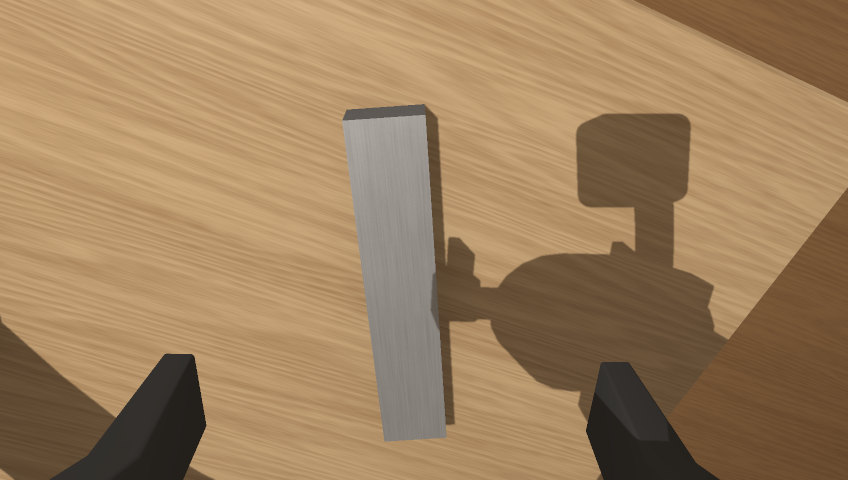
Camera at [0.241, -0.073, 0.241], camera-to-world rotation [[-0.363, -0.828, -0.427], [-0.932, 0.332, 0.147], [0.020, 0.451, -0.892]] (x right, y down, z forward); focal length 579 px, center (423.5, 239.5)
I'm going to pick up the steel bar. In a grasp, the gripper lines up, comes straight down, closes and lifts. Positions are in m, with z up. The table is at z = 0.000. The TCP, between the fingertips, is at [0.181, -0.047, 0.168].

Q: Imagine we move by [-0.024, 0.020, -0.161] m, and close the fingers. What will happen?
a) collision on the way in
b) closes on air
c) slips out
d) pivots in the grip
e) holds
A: d
